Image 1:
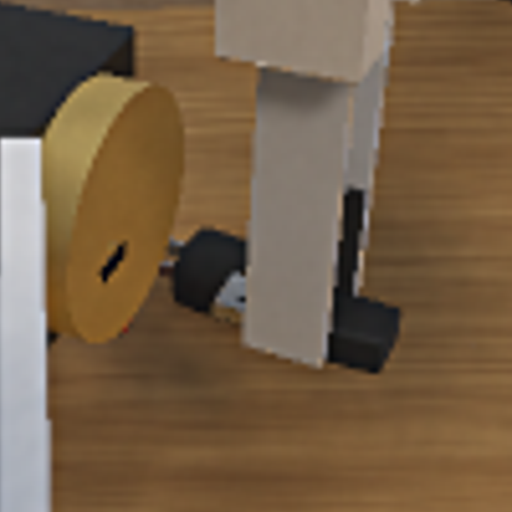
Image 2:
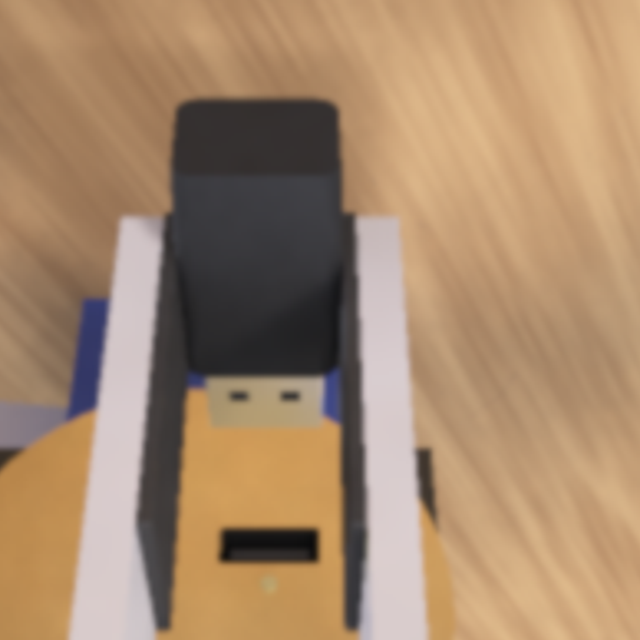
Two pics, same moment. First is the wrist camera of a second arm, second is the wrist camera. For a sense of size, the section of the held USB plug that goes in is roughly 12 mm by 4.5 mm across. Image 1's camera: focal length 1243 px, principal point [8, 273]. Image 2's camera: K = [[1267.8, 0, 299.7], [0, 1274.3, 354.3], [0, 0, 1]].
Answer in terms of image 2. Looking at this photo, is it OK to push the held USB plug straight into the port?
Yes. It's lined up and straight, so guide it straight in.
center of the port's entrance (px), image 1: [113, 262]
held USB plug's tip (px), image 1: [222, 294]
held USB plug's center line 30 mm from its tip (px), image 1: [350, 330]
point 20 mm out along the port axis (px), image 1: [190, 284]
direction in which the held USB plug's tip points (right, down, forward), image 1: [-0.86, -0.26, 0.44]
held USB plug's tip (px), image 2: [266, 411]
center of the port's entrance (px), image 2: [269, 545]
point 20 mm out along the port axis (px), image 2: [266, 454]
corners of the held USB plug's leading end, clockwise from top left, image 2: [211, 394], [321, 394], [321, 428], [209, 428]
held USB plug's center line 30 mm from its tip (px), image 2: [259, 211]
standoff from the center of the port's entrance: 28.3 mm
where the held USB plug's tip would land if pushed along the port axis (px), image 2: [270, 546]
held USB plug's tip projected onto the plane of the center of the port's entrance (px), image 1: [112, 262]
